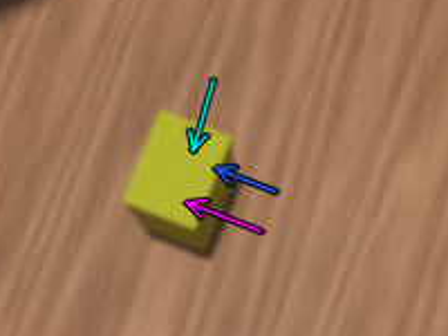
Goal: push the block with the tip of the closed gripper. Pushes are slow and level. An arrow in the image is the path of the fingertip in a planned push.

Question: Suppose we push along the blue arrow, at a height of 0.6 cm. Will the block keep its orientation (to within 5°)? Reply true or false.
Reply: false
